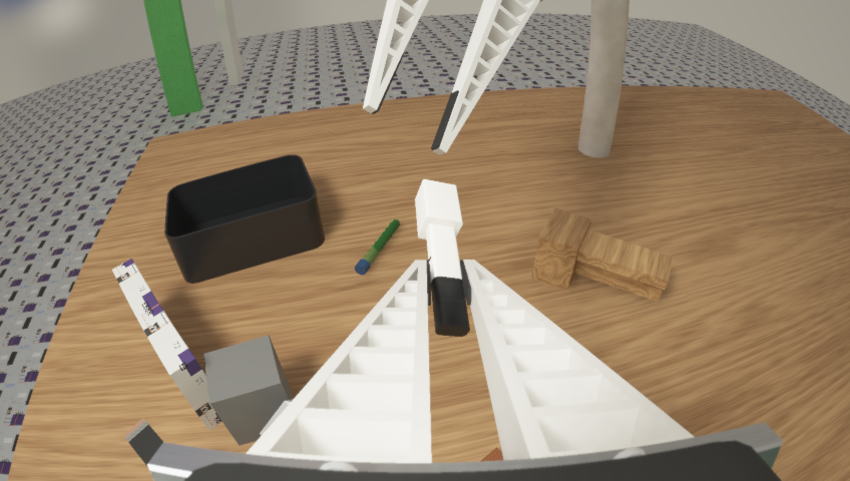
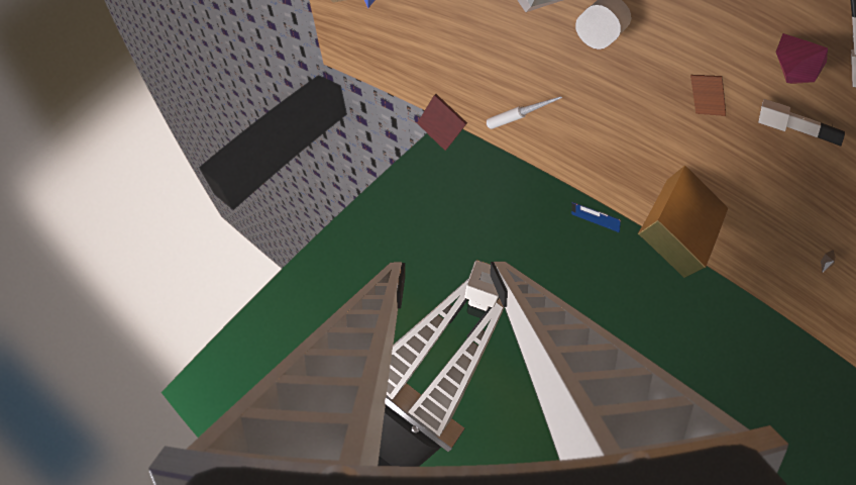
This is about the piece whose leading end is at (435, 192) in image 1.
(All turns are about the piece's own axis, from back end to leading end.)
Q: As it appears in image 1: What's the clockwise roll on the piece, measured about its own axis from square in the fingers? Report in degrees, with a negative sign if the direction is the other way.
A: 17.4
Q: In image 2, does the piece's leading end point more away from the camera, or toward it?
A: toward
